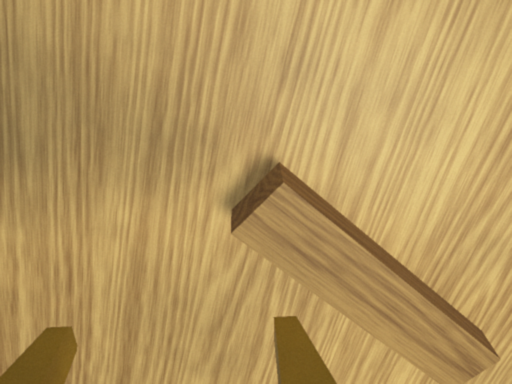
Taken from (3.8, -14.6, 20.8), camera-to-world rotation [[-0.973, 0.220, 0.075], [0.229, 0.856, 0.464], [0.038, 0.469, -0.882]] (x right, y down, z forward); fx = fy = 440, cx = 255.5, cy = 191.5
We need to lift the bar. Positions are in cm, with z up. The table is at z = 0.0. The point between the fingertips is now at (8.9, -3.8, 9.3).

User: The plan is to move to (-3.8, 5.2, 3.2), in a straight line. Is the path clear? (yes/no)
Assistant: yes
